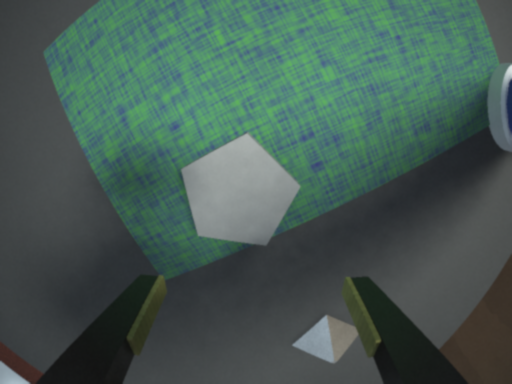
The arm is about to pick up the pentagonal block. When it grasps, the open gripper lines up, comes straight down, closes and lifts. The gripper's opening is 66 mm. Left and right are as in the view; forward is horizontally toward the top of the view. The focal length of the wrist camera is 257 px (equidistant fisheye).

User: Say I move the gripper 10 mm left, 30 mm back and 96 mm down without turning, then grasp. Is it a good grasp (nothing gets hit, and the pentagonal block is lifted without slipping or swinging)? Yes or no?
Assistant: No
